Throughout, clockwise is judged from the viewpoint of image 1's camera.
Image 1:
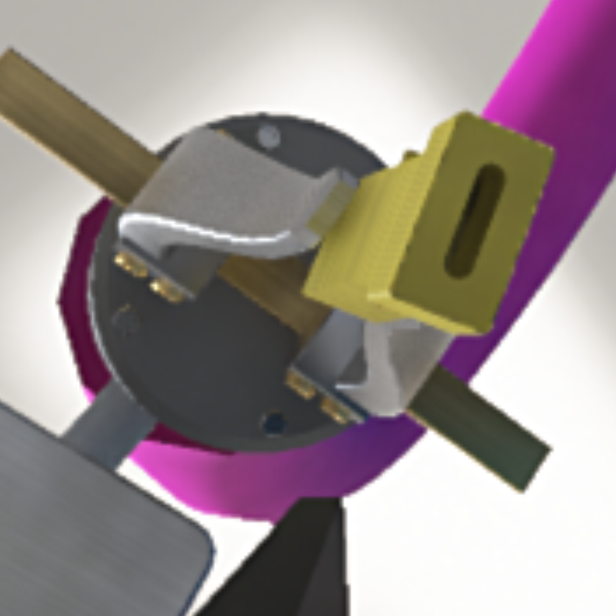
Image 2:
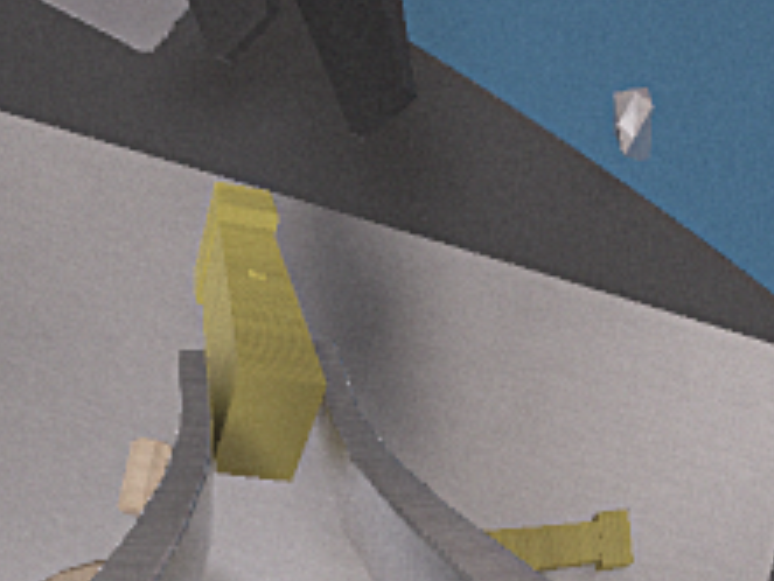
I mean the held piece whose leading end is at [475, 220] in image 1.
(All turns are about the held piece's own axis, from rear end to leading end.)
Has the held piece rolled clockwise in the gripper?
No
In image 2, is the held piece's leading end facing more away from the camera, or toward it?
Away
